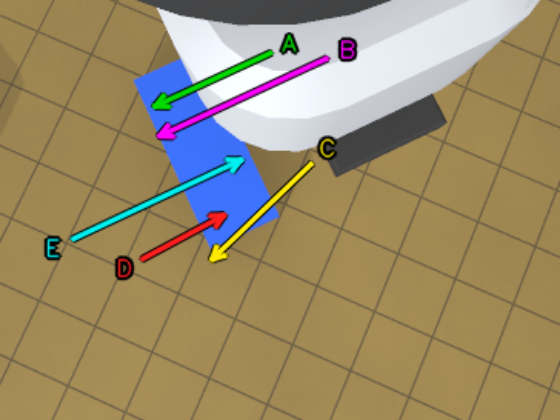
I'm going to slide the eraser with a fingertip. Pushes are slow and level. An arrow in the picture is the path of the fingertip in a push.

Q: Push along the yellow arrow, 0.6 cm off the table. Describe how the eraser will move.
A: It slides, and turns clockwise by about 35° (seen from above).
